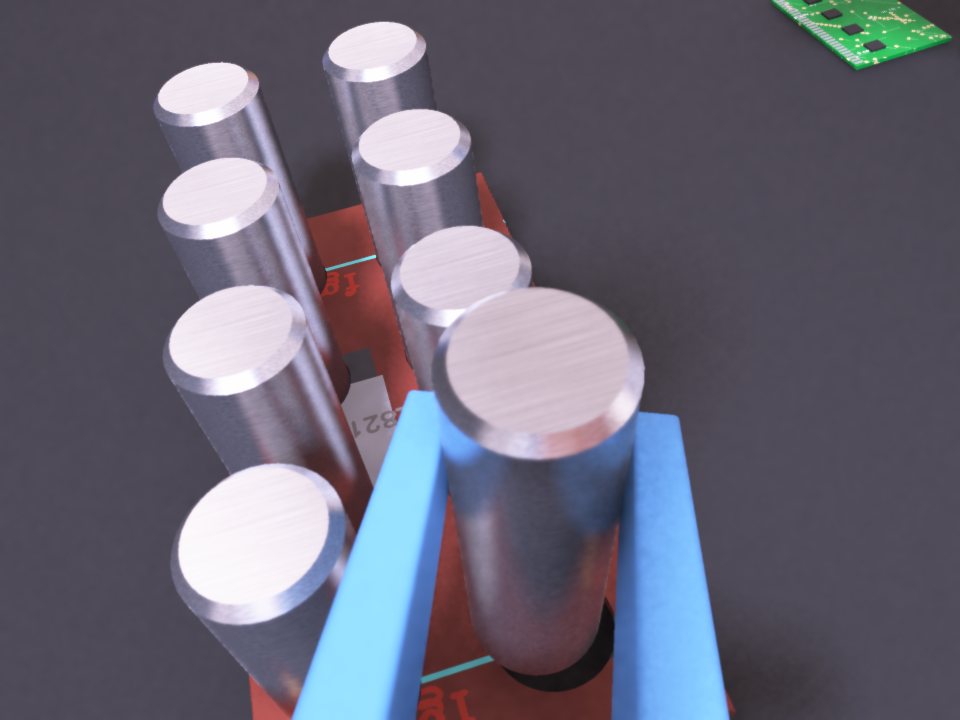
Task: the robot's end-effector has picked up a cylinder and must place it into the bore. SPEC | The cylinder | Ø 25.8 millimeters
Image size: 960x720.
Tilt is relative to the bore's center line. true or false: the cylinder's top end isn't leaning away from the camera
true
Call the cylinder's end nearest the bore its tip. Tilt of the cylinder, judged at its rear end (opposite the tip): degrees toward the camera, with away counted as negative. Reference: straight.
4°
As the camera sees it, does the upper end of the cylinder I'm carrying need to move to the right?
No
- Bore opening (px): (552, 627)
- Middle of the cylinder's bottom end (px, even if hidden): (535, 612)
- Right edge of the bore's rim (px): (615, 619)
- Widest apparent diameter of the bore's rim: 127 px
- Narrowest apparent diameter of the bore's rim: 122 px
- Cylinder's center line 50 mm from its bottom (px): (535, 495)
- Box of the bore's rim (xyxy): [489, 569, 616, 691]
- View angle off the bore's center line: 22°
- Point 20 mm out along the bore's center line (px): (547, 585)
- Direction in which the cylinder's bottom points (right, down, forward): [0.05, 0.60, 0.80]
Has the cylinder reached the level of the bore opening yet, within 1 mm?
No
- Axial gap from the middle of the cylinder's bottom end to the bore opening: 0.83 cm
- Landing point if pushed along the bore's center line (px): (537, 629)
